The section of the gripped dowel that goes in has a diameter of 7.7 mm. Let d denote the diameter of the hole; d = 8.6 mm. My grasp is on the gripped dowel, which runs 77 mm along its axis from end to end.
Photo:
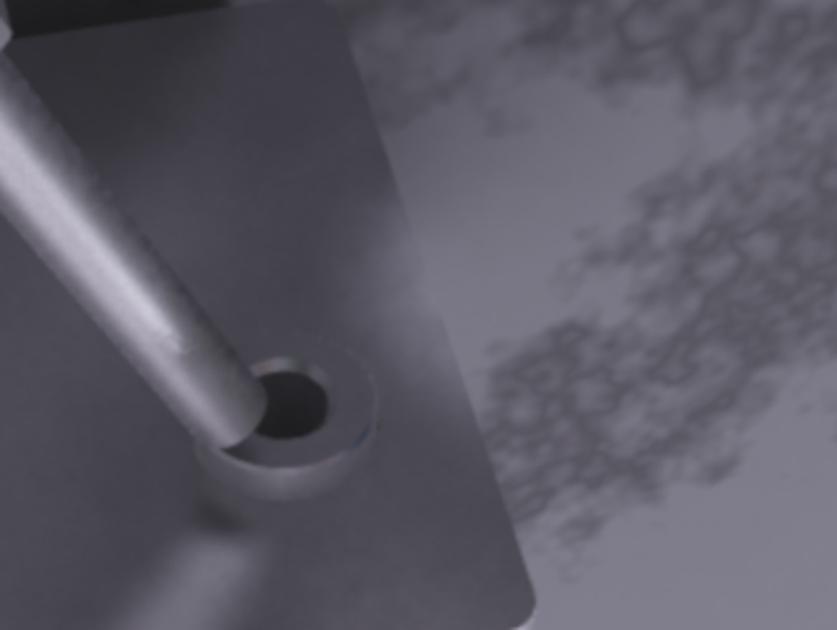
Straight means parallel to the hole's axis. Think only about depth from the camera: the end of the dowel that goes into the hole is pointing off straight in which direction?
Away from the camera
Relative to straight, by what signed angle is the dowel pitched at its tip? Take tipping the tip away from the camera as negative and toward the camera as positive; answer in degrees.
-3.0°
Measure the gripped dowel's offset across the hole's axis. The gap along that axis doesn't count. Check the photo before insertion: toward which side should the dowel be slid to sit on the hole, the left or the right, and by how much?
The right, 4.6 mm
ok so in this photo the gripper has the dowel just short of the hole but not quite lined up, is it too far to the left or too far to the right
too far to the left
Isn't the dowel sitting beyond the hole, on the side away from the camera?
No
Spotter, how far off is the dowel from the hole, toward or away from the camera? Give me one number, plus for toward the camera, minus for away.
+4.9 mm
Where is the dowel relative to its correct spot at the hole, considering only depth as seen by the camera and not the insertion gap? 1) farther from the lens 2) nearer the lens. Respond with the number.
2
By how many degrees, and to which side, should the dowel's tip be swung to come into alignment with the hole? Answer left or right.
25.9 degrees, left
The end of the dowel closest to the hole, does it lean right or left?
It leans right.
